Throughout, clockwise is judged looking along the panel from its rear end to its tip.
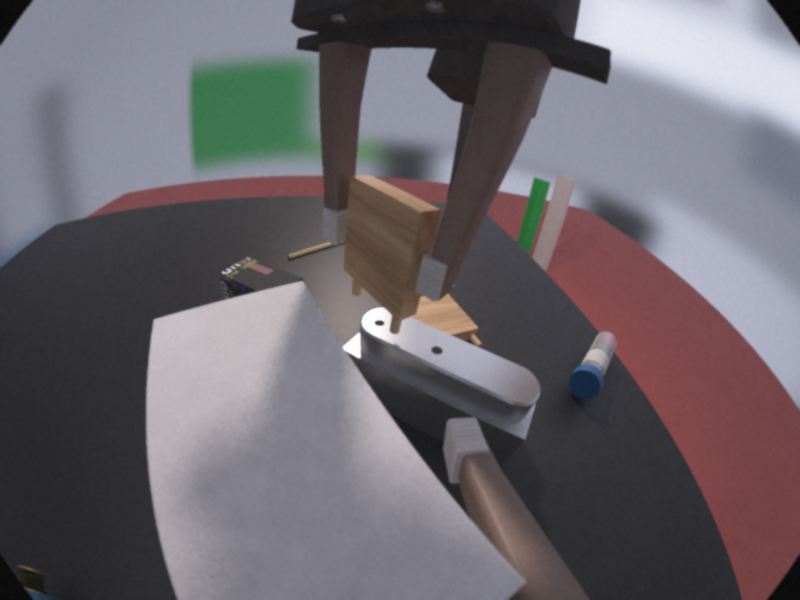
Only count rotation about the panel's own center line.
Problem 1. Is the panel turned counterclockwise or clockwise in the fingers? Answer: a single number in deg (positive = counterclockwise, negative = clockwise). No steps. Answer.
-13
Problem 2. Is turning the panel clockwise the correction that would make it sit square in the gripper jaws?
No
